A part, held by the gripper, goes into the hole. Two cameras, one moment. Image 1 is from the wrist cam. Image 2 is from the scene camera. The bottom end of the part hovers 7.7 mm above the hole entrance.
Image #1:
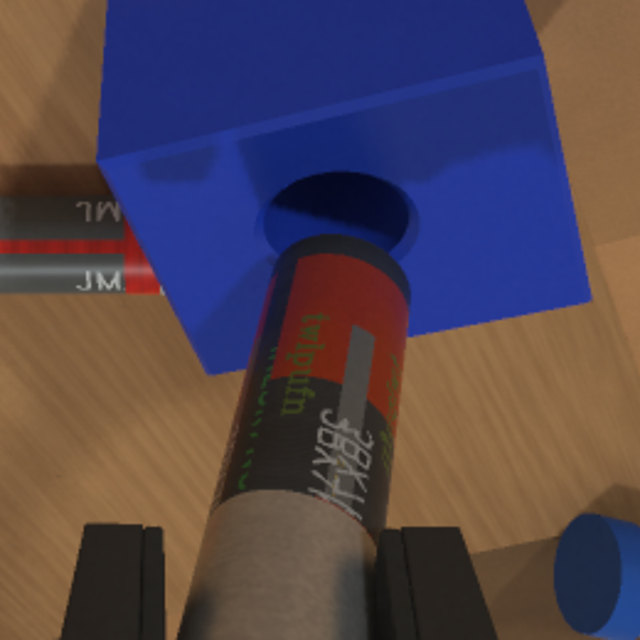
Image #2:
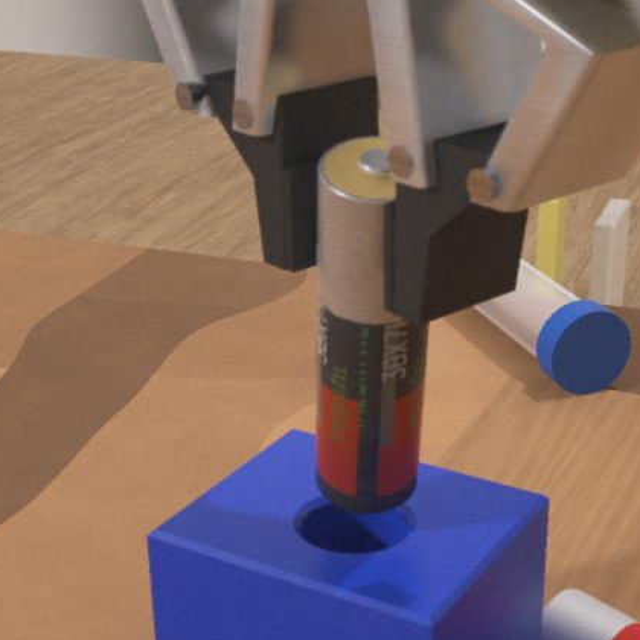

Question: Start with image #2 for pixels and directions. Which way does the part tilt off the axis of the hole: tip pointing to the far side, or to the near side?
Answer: far side
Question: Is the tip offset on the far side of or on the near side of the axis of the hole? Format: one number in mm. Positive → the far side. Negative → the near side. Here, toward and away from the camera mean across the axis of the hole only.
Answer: +1.8
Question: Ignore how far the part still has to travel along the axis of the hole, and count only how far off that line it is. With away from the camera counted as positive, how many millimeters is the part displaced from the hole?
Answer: 1.8 mm
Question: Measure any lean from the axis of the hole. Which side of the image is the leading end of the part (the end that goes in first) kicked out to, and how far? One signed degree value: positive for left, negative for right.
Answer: 2°
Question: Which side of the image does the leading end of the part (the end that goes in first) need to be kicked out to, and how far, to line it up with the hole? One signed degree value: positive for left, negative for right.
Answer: -2°
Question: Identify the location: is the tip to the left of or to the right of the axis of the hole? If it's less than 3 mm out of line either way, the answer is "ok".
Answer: ok
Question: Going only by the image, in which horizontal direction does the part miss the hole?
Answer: Rightward
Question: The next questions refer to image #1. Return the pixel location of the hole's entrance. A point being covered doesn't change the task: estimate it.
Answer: (336, 229)
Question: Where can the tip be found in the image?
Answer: (340, 288)
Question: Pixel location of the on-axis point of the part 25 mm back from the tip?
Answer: (314, 428)
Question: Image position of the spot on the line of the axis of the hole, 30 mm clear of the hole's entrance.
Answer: (361, 421)
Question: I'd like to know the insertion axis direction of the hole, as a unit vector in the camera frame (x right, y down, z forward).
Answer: [0.03, -0.63, 0.77]
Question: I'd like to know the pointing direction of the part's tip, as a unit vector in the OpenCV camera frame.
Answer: [0.26, -0.49, 0.84]
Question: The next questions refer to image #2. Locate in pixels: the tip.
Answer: (366, 478)
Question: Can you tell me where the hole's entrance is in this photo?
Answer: (354, 520)
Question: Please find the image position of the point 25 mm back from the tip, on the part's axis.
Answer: (371, 372)
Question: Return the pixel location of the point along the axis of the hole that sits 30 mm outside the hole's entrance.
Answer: (353, 369)
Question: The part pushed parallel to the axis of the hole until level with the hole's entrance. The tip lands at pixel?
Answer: (366, 515)
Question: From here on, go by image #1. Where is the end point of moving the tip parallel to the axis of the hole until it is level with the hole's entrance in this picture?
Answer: (334, 243)
